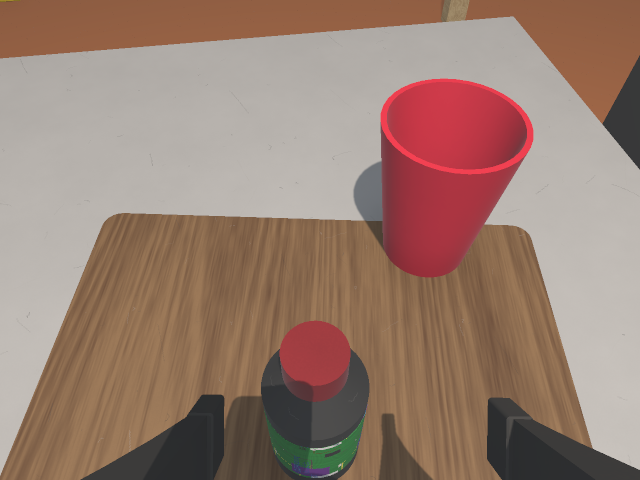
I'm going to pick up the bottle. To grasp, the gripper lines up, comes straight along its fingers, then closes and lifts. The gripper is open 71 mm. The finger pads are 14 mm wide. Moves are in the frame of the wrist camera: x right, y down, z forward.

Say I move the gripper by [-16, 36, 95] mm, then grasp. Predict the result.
It's held firmly, and lifts cleanly.

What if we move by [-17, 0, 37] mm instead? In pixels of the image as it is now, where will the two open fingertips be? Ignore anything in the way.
[194, 386] and [401, 389]

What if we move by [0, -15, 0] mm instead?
[224, 370] and [486, 373]
